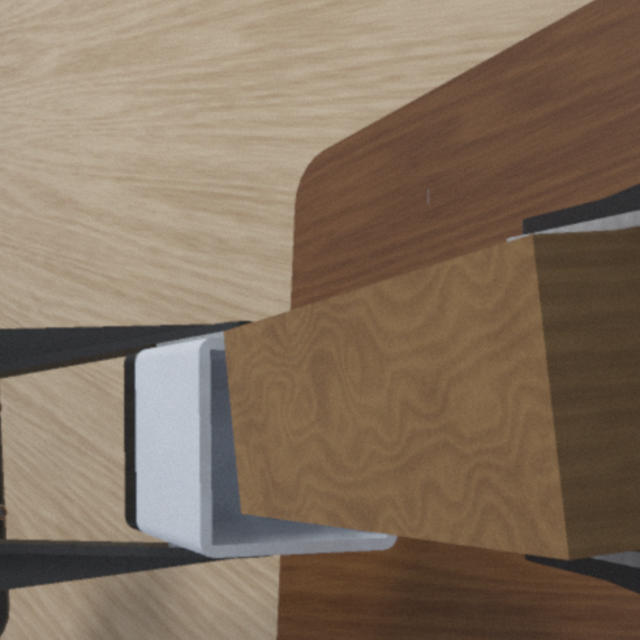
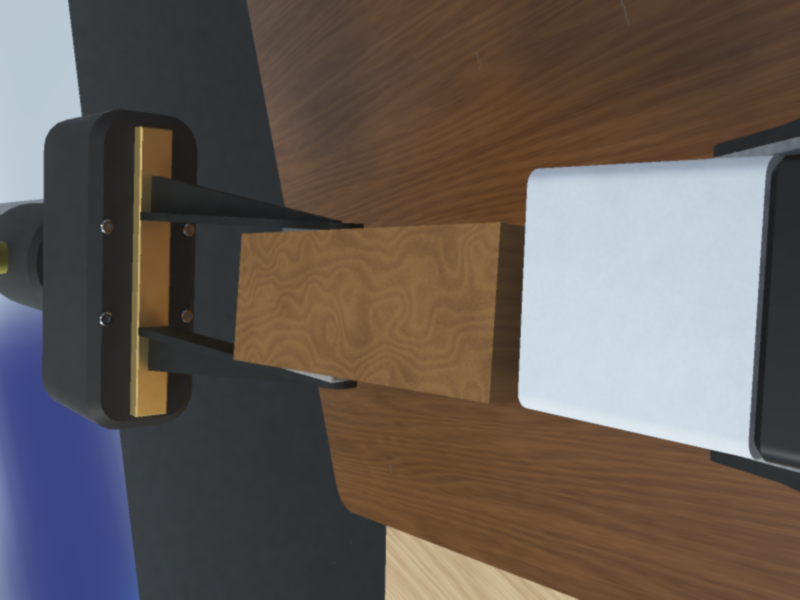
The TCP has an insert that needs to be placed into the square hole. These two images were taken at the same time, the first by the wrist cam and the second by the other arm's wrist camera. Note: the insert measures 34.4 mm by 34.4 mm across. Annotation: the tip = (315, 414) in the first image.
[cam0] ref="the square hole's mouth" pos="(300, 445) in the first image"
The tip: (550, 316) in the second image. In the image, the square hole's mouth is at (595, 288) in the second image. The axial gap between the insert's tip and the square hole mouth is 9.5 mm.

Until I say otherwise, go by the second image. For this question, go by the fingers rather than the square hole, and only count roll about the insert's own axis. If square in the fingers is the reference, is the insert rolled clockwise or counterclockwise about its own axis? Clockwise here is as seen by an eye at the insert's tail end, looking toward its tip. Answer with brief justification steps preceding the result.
Across its tip, its midline runs from (545, 400) to (555, 232)
Square in the fingers, that would run from (549, 400) to (551, 231)
So it's rolled about 5° counterclockwise
Final answer: Counterclockwise

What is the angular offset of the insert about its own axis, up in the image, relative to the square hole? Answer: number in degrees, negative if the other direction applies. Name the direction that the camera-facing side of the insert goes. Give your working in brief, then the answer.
Across its tip, its midline runs from (545, 400) to (555, 232)
Matched to the square hole, that would run from (549, 400) to (551, 231)
So it's rolled about 5° up in the image
Final answer: +5

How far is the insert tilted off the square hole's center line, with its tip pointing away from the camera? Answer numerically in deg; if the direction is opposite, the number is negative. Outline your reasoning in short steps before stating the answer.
Tip at (550, 316)
50 mm back along its center line: (387, 306)
If it were straight, that would be at (390, 298)
The difference has a component of 2.1 px toward the camera
At about 3.04 px/mm, that's 2.1 / 3.04 = 0.7 mm
Its tail end leans asin(0.7 / 50) = 1° that way, so its tip points away from the camera
Final answer: +1

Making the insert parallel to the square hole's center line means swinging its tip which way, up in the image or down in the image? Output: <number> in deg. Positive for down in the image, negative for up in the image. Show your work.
Tip at (550, 316)
50 mm back along its center line: (387, 306)
If it were straight, that would be at (390, 298)
The difference has a component of 8.2 px down in the image
At about 4.02 px/mm, that's 8.2 / 4.02 = 2.0 mm
Its tail end leans asin(2.0 / 50) = 2° that way, so its tip points up in the image
Final answer: +2

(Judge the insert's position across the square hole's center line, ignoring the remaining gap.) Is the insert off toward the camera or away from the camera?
toward the camera
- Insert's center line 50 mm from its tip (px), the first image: (463, 401)
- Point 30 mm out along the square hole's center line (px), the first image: (376, 451)
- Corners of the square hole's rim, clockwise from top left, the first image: (210, 349), (384, 351), (387, 537), (212, 545)
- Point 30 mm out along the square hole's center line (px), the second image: (482, 279)
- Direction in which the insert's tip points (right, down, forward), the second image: [0.67, 0.04, -0.74]
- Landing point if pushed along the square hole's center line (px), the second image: (589, 320)
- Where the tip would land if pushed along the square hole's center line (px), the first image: (294, 414)
